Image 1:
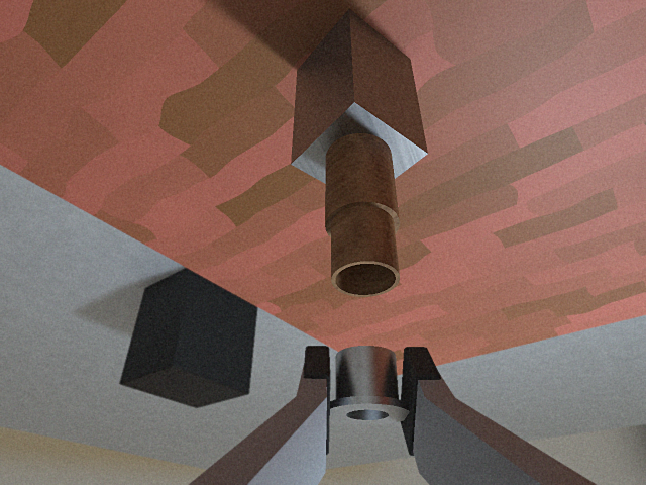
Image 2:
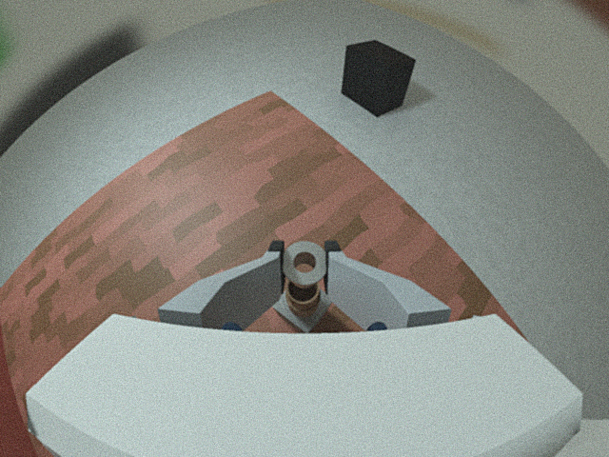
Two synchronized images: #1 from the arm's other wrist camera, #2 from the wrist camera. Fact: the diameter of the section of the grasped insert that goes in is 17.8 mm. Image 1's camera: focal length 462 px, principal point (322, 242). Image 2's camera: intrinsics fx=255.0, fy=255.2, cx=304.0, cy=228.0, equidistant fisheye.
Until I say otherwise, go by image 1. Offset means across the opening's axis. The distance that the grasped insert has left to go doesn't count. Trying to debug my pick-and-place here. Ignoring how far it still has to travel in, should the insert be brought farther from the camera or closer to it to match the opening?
Closer

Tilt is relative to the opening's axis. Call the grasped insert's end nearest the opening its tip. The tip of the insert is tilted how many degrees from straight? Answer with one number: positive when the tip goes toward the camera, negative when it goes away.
+2°

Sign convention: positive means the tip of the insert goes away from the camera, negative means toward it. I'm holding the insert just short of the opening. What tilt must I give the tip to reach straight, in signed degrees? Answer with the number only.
2

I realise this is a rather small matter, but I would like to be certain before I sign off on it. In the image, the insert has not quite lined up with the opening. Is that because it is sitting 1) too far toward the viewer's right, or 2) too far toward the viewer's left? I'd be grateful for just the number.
2

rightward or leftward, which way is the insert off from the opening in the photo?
leftward
